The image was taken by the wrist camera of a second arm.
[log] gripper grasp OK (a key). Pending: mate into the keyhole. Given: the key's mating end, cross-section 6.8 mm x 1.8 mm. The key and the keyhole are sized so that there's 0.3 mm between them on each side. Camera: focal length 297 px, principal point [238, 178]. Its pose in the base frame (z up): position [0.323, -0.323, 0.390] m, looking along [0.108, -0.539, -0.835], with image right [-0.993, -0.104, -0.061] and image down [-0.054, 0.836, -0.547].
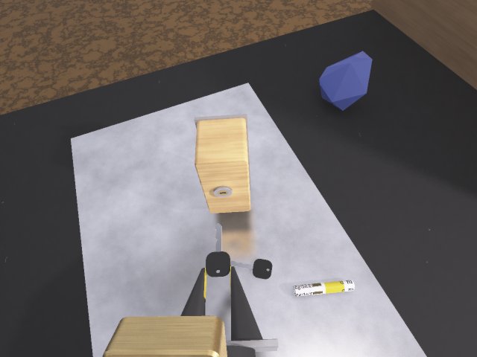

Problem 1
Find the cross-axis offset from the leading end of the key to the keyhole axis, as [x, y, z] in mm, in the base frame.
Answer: [-4.4, -0.6, -6.2]
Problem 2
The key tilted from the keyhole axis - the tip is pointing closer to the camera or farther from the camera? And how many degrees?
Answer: 0°
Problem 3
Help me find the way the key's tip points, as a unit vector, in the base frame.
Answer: [0.14, -0.99, 0.00]
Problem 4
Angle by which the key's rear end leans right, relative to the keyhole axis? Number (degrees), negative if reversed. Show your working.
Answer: Tip at [218, 223]
50 mm back along its center line: [218, 270]
If it were straight, that would be at [218, 270]
The difference has a component of 0.0 px left
At about 1.02 px/mm, that's 0.0 / 1.02 = 0.0 mm
Its rear end leans asin(0.0 / 50) = 0° that way
=> 0
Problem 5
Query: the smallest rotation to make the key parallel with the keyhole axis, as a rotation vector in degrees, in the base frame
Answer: [0, 0, 0]
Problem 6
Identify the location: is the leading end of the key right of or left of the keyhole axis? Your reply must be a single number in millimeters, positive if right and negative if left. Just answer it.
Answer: -5.1
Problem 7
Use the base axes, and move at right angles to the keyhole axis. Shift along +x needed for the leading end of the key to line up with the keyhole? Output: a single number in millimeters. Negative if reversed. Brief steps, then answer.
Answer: Move right ≈ 5.1 mm, along [-0.98, -0.14, -0.11]
Move farther from the camera ≈ 5.6 mm, along [0.11, 0.02, -0.99]
x: 5.1 × -0.98 + 5.6 × 0.11 = -4.4 mm
=> -4.4
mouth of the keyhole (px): [222, 192]
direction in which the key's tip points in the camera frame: [-0.03, -0.84, 0.55]
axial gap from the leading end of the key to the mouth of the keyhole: 41.8 mm
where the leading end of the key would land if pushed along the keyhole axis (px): [218, 190]
